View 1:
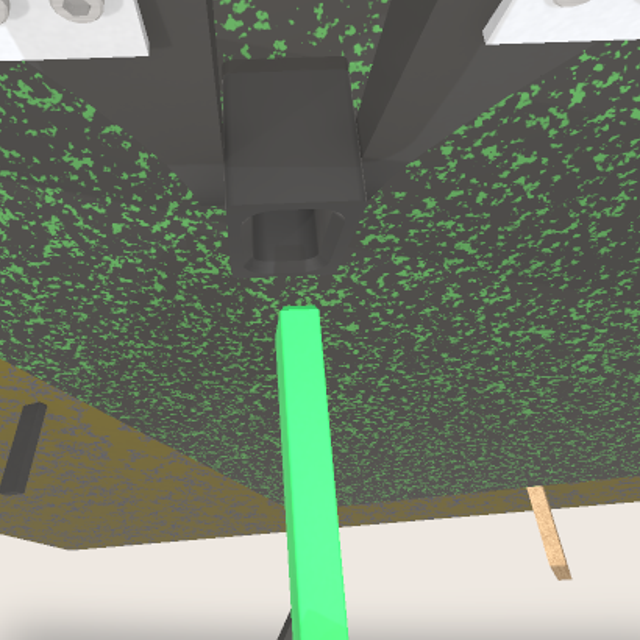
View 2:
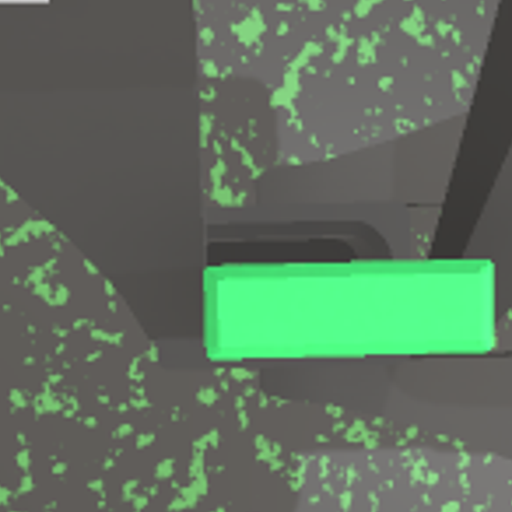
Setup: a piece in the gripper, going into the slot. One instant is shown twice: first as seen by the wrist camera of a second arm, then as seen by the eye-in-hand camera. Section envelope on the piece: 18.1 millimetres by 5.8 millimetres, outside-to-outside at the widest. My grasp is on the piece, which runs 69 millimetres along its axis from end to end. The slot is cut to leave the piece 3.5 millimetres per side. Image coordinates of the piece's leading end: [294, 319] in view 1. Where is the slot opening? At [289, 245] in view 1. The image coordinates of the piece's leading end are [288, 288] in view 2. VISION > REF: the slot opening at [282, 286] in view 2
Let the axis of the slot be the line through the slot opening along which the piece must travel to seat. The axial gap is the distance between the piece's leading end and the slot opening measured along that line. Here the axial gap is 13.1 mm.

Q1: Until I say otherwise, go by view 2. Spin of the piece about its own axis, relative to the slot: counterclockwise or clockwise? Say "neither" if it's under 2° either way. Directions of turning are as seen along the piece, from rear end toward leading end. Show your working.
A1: Across its leading end, its midline runs from [287, 267] to [288, 308]
Matched to the slot, that would run from [287, 267] to [288, 308]
So it's rolled about 0°
=> neither
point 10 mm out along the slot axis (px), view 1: [293, 301]
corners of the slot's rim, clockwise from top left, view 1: [252, 216], [336, 213], [317, 268], [252, 271]
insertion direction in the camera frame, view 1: [-0.04, -0.93, 0.37]
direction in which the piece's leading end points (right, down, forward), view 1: [-0.04, -0.93, 0.37]
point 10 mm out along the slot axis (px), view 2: [286, 287]
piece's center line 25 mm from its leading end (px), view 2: [302, 293]
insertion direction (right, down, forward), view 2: [-0.02, -0.13, 0.99]
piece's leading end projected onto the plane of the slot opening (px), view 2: [282, 286]
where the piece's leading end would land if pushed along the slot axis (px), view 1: [289, 245]
